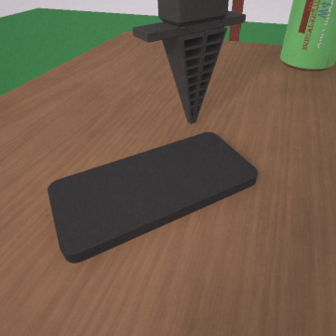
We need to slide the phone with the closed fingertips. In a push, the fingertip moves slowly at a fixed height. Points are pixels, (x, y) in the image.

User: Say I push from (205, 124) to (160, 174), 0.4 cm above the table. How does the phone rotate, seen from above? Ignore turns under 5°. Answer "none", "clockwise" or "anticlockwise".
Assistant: clockwise
